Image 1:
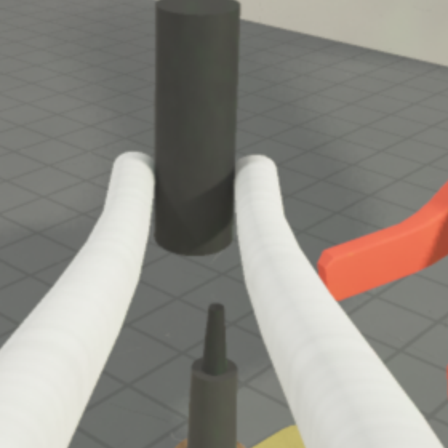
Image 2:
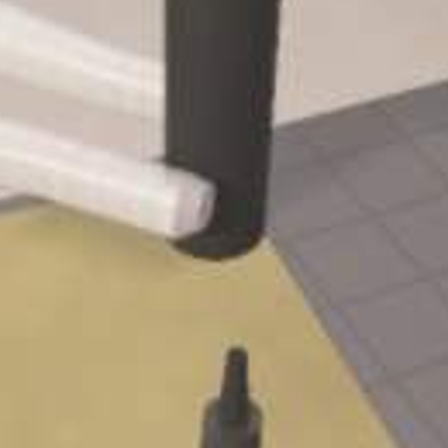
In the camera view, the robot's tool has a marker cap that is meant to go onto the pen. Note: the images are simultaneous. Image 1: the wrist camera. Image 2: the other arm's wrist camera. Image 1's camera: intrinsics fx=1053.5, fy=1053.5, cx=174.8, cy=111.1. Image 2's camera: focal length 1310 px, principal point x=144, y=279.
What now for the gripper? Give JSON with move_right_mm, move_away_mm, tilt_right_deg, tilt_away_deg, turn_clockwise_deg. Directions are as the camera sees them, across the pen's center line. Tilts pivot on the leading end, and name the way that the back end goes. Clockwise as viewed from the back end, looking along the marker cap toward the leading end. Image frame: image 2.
{"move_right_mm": 3.5, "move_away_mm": -5.4, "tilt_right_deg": 1, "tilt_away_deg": -1, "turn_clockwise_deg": 0}
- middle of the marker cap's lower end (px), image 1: x=193, y=238
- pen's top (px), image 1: x=216, y=307
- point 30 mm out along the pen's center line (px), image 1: x=222, y=123
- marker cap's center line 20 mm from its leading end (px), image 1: x=195, y=108
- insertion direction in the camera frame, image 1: [-0.02, 0.94, 0.33]
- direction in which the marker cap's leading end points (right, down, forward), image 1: [-0.01, 0.94, 0.34]
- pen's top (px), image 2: x=237, y=353
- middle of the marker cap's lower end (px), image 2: x=214, y=229
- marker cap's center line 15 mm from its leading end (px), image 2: x=218, y=118
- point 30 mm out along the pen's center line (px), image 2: x=253, y=146
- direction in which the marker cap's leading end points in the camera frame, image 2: [0.01, 0.74, 0.67]
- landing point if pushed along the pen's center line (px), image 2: x=209, y=319
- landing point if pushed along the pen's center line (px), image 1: x=191, y=323
